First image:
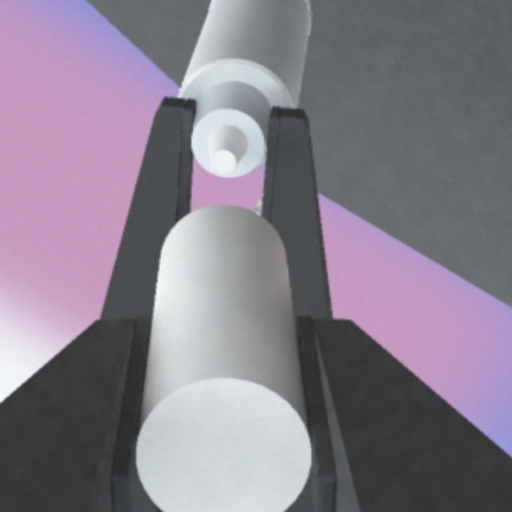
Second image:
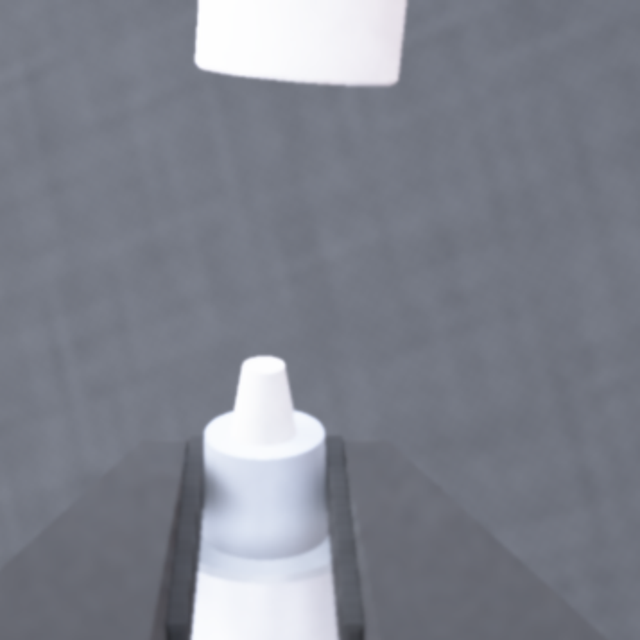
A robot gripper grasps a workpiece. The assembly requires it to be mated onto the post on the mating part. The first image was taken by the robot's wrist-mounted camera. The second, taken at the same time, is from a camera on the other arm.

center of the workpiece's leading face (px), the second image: (296, 74)
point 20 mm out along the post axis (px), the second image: (261, 155)
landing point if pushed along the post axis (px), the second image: (297, 375)
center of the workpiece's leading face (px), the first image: (223, 264)
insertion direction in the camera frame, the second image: [0.01, 0.89, 0.46]
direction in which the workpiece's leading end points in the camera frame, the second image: [-0.08, 0.94, 0.32]
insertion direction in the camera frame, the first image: [0.11, -0.54, 0.84]
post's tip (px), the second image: (263, 365)
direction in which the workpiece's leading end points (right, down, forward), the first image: [0.00, -0.42, 0.91]
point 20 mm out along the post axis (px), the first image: (208, 219)
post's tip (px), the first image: (223, 161)
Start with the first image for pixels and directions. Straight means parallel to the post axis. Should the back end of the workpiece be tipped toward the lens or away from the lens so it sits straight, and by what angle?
Away from the lens, 9.2°
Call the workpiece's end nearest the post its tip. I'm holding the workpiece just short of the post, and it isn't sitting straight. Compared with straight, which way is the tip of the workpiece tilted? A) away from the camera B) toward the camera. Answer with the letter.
A
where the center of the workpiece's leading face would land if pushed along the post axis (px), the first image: (242, 179)
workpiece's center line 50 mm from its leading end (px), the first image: (223, 432)
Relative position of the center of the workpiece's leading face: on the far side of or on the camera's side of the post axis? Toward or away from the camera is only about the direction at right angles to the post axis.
far side
